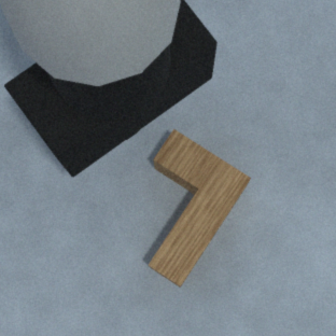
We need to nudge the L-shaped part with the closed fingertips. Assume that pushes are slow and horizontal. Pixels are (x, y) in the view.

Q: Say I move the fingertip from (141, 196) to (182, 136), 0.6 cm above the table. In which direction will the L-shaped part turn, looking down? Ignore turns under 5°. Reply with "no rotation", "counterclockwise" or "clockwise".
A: clockwise
